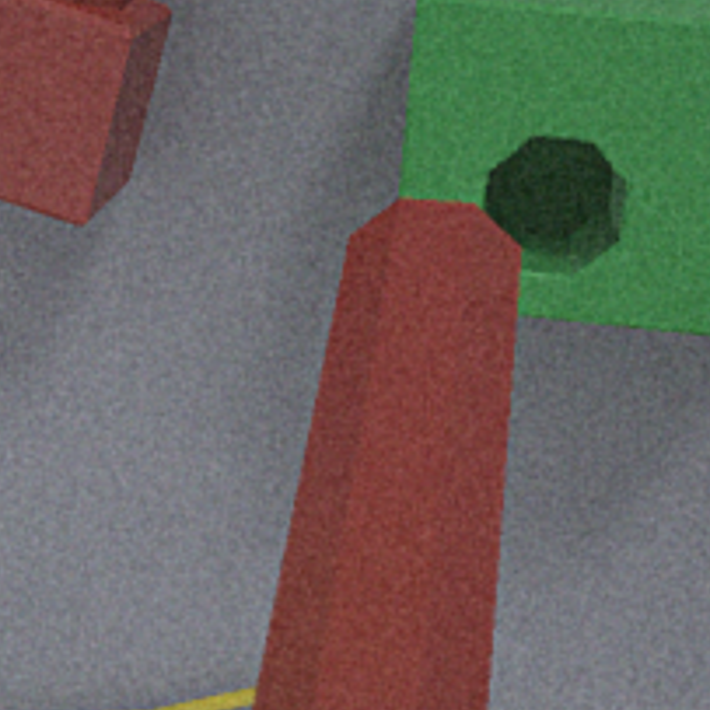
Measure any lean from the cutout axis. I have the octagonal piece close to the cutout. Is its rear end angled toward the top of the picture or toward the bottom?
Bottom
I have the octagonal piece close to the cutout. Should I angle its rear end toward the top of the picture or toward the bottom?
Top
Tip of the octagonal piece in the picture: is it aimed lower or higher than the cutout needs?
higher
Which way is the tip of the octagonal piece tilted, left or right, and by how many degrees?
Right, 2 degrees
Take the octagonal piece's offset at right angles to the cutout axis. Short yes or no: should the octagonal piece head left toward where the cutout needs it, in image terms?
No
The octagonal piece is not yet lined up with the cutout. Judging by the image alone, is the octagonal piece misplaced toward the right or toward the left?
Toward the left
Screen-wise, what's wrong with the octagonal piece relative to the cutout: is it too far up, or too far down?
It's too far up on the screen.
